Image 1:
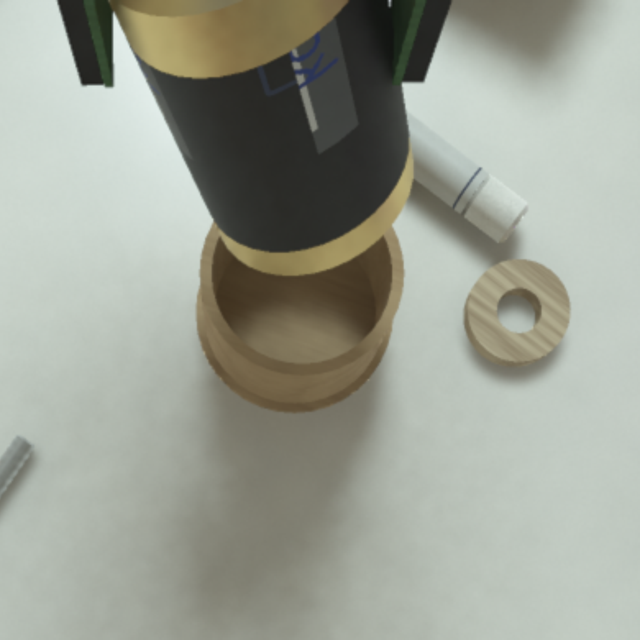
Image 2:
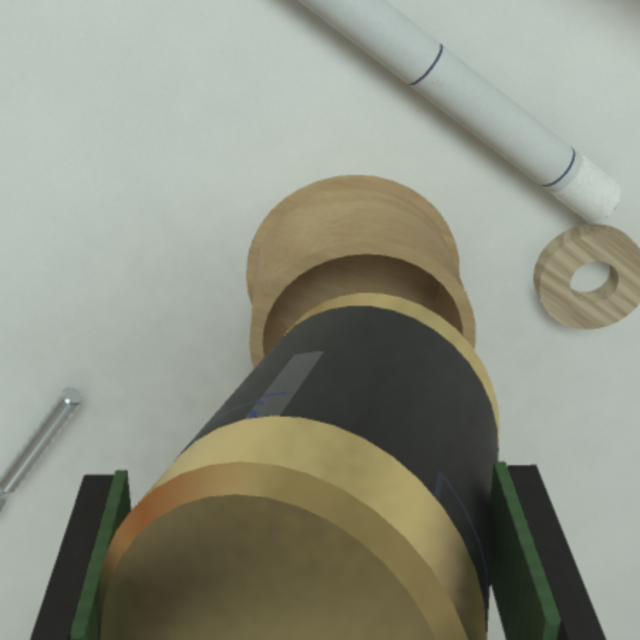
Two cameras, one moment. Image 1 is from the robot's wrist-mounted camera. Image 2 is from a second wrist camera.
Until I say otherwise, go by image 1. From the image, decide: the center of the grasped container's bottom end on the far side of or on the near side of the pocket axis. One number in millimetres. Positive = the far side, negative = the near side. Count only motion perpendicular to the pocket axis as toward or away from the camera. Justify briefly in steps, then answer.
Image 1: leading end at [313, 195], pocket at [302, 273]
Image 2: leading end at [380, 404], pocket at [363, 342]
Let g be the gap along the axis, d the offset away from image 1's camera, and s the offset to the right in image 1
s ≈ -0.5 mm
In image 1 it looks 14.1 mm out along the axis: 0.39 g + 0.92 d = 14.1
In image 2 it looks 10.1 mm out along the axis: 0.62 g - 0.74 d + 0.26 s = 10.1
Solving: g = 23.1 mm, d = 5.5 mm
Final answer: 5.5
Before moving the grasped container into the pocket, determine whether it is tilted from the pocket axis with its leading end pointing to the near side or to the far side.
near side
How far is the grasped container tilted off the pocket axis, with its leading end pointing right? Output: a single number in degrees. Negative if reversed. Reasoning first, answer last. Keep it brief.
Leading end at [313, 195]
30 mm back along its center line: [271, 60]
If it were straight, that would be at [330, 99]
The difference has a component of 65.6 px left
At about 6.23 px/mm, that's 65.6 / 6.23 = 10.5 mm
Its tail end leans asin(10.5 / 30) = 20° that way, so its leading end points right
Final answer: 20
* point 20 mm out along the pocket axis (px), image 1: [309, 231]
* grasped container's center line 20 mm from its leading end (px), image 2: [353, 468]
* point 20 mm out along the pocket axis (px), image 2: [374, 416]
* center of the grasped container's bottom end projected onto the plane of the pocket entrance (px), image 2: [366, 318]
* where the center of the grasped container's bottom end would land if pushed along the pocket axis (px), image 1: [304, 248]
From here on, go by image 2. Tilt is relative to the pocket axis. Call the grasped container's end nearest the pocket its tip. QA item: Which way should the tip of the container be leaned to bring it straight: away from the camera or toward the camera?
The tip should be leaned 19° toward the camera.
